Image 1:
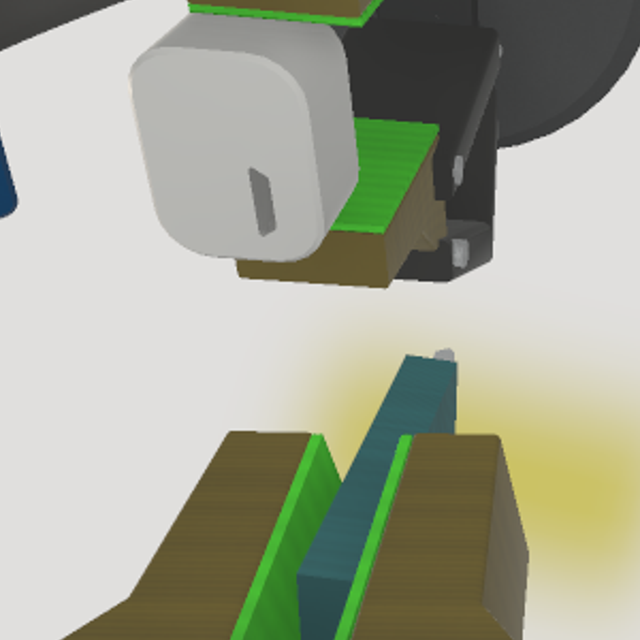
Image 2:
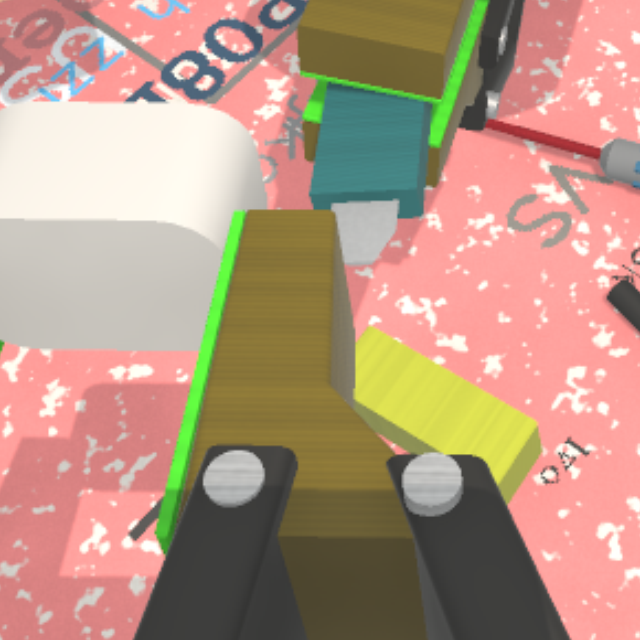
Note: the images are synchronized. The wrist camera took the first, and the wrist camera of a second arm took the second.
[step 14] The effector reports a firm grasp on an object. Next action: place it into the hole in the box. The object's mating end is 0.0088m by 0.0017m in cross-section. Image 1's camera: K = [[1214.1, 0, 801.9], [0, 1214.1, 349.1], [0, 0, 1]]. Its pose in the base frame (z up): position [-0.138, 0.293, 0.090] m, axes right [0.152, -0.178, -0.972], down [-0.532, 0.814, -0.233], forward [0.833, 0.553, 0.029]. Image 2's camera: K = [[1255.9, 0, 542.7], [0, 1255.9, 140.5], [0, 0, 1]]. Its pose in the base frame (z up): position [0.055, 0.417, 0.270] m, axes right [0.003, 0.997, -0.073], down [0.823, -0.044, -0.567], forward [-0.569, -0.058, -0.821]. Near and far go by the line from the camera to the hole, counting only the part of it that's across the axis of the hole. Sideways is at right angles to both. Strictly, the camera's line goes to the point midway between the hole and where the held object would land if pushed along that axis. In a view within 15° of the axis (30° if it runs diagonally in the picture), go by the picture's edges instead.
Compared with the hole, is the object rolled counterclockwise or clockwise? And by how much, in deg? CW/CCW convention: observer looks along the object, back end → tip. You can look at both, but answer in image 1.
Clockwise, 5°
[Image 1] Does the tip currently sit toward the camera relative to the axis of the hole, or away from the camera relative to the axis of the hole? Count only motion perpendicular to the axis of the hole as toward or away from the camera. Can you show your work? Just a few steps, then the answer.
Image 1: tip at (451, 361), hole at (263, 203)
Image 2: tip at (359, 263), hole at (187, 189)
Let g be the gap along the axis, d the offset away from image 1's camera, and s the offset to the right in image 1
s ≈ 27.5 mm
In image 1 it looks 3.8 mm out along the axis: 0.57 g + 0.81 d - 0.12 s = 3.8
In image 2 it looks 22.3 mm across the axis (right is positive): 0.66 d + 0.75 s = 22.3
Solving: g = 8.8 mm, d = 2.5 mm
So: Away
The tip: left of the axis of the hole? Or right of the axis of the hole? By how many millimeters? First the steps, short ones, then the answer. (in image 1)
Tip at (451, 361), hole at (263, 203)
Gap along the axis ≈ 9.1 mm
Pushed straight in, it lands at (466, 320)
Its miss has a component of 234.5 px right
Scale that way ≈ 8.54 px/mm
Offset = 234.5 / 8.54 = 27.5 mm
So: Right, 27.5 mm
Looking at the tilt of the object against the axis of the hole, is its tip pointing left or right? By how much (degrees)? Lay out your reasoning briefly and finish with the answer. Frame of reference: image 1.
Tip at (451, 361)
30 mm back along its center line: (378, 527)
If it were straight, that would be at (388, 530)
The difference has a component of 10.1 px left
At about 10.1 px/mm, that's 10.1 / 10.1 = 1.0 mm
Its back end leans asin(1.0 / 30) = 2° that way, so its tip points right
So: Right, 2°
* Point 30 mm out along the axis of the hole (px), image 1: (160, 343)
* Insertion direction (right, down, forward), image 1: [-0.02, -0.57, 0.82]
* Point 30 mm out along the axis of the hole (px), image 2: (239, 10)
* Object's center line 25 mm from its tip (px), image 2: (377, 119)
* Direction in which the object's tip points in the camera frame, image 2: [0.00, 0.73, -0.68]
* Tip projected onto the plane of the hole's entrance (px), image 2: (350, 323)
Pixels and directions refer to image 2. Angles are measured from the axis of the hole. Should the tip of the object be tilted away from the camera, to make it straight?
No
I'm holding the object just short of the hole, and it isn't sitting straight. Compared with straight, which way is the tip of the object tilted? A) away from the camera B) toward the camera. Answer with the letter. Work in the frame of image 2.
A
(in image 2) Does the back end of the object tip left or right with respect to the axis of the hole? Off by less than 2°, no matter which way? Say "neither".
neither
